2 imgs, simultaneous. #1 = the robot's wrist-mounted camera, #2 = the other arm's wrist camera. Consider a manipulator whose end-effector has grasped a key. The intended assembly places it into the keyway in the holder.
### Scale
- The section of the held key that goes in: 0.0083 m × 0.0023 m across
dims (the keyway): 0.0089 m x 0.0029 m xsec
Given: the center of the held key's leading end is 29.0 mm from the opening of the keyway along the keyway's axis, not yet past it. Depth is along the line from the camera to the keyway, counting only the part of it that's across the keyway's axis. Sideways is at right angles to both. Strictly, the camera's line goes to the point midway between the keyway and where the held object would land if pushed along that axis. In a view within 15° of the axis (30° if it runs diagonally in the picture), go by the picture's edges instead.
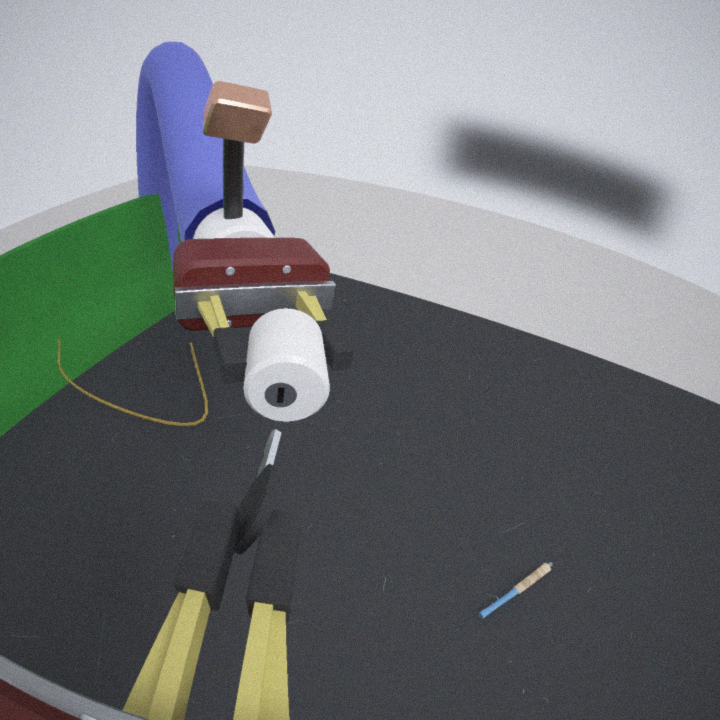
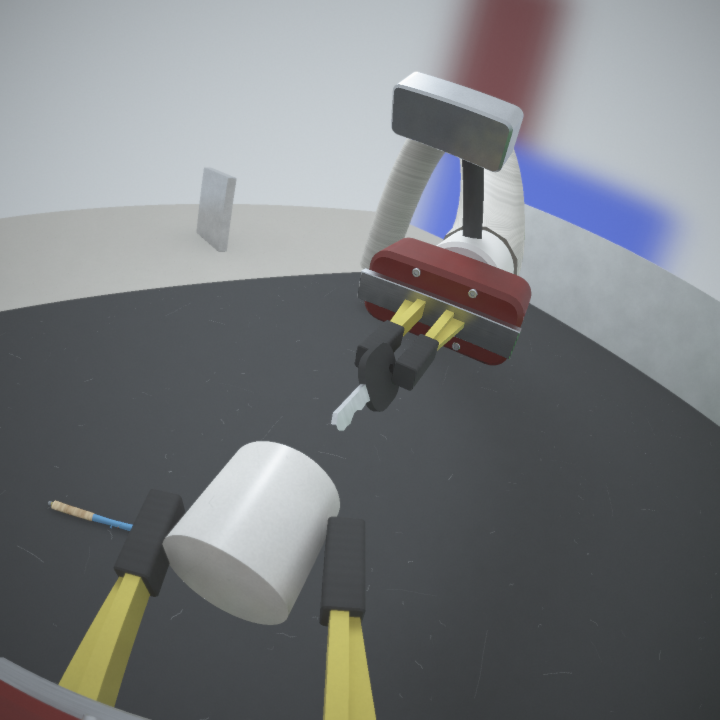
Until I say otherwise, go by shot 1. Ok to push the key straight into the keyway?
Not yet. Swing the key's back end 10.5° right and 6.3° to the far side, pivoting on its tip. Roll it 23.2° counterclockwise, as seen from its back end. Move the key 2 mm right and 7 mm to the far side. Then slide it straight in.
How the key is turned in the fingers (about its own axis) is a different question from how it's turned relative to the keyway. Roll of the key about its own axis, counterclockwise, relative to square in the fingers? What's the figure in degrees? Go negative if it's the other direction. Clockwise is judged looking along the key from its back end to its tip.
-27.1
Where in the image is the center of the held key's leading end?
[274, 432]
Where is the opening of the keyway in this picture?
[280, 395]
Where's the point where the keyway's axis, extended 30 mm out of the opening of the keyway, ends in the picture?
[281, 446]
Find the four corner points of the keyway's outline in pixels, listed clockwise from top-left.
[278, 387], [284, 387], [283, 403], [276, 402]
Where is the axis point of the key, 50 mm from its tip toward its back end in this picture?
[245, 542]
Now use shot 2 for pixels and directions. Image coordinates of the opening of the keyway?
[293, 489]
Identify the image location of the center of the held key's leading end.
[334, 427]
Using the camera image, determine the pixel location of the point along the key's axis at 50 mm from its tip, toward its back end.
[392, 363]
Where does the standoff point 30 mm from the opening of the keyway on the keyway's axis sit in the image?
[326, 436]
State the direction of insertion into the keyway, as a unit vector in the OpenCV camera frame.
[-0.29, 0.44, -0.85]
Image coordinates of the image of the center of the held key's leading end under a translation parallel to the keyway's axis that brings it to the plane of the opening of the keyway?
[302, 479]
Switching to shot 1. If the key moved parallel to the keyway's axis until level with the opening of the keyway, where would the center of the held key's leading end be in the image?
[274, 383]
